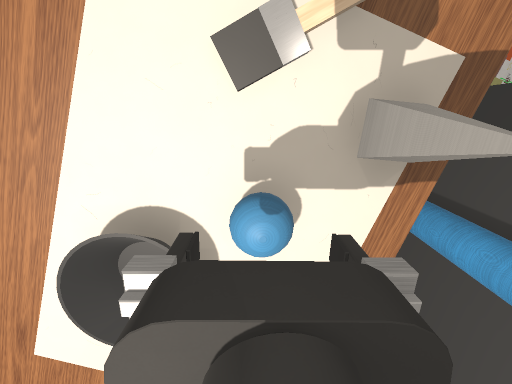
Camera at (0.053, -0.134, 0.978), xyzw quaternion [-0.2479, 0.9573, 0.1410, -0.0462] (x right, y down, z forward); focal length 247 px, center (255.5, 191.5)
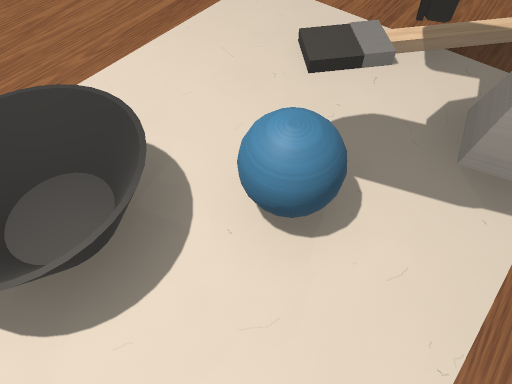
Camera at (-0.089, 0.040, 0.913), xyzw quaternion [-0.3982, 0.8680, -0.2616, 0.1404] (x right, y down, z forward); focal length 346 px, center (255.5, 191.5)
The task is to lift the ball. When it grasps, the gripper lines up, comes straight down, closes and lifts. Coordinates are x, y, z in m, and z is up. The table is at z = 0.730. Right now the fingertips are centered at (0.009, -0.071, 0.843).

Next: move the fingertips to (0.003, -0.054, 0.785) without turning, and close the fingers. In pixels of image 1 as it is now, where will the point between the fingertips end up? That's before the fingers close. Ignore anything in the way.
(257, 230)

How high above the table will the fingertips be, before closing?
0.055 m

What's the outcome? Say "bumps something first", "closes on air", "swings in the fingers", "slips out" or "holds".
slips out

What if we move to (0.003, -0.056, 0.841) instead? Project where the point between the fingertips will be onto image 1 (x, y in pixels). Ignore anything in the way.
(261, 266)

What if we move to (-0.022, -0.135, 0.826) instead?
(355, 174)

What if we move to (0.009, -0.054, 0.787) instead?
(251, 228)

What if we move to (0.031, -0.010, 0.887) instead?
(169, 370)
